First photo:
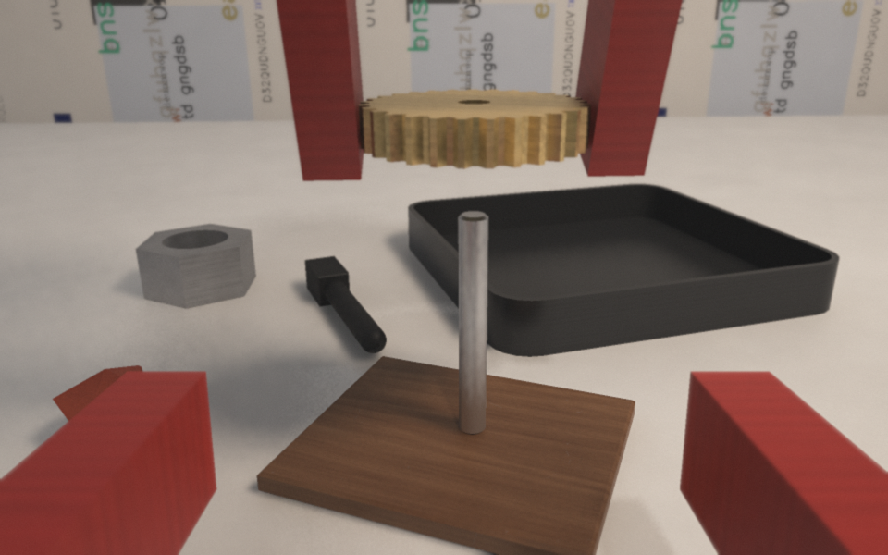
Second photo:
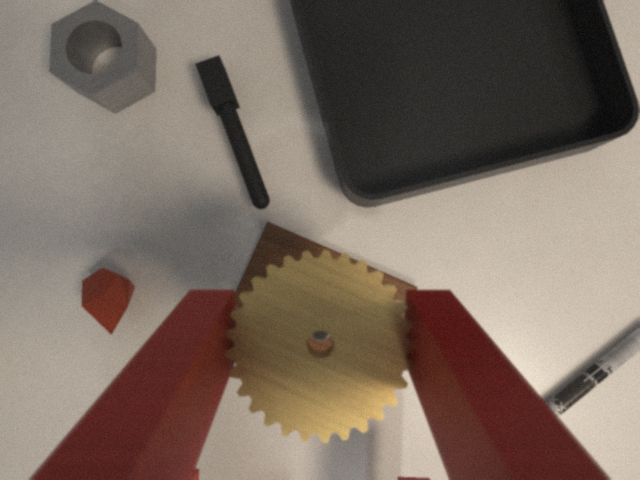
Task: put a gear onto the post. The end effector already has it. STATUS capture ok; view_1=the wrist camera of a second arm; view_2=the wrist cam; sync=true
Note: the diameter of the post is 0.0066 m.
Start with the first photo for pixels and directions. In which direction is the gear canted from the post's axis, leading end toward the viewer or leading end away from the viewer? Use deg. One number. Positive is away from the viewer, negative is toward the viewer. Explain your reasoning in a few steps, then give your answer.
Leading end at (473, 144)
10 mm back along its center line: (474, 96)
If it were straight, that would be at (474, 96)
The difference has a component of 0.1 px toward the viewer
At about 0.52 px/mm, that's 0.1 / 0.52 = 0.2 mm
Its rear end leans asin(0.2 / 10) = 1° that way, so its leading end points away from the viewer
=> 1
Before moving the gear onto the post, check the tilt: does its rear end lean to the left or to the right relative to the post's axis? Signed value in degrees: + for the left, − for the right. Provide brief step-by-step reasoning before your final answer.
Leading end at (473, 144)
10 mm back along its center line: (474, 96)
If it were straight, that would be at (474, 96)
The difference has a component of 0.0 px to the right
At about 4.79 px/mm, that's 0.0 / 4.79 = 0.0 mm
Its rear end leans asin(0.0 / 10) = 0° that way
=> 0
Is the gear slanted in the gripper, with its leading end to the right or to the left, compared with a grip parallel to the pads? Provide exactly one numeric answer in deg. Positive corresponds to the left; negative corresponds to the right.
0
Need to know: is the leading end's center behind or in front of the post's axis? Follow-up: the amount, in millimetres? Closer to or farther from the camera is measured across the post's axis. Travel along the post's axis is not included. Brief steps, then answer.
Leading end at (473, 144), post at (473, 214)
Gap along the axis ≈ 15.3 mm
Pushed straight on, it lands at (473, 214)
Its miss has a component of 0.1 px away from the viewer
Scale that way ≈ 1.19 px/mm
Offset = 0.1 / 1.19 = 0.1 mm
=> Behind, 0.1 mm
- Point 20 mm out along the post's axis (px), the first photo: (474, 122)
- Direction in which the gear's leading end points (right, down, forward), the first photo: [0.01, 0.93, 0.37]
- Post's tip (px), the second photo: (320, 331)
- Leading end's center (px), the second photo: (320, 338)
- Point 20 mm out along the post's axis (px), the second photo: (320, 341)
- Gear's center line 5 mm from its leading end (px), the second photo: (320, 341)
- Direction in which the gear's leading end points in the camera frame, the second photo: [0.00, 0.08, 1.00]
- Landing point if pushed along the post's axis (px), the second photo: (320, 330)
